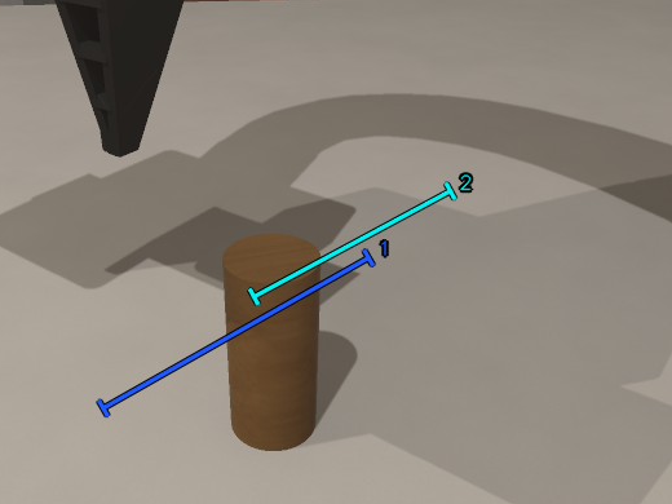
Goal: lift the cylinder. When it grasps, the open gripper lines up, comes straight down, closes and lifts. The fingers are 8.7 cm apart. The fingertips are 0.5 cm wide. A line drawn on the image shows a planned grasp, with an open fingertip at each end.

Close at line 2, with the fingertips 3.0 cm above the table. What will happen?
A finger hits the cylinder on the way in.
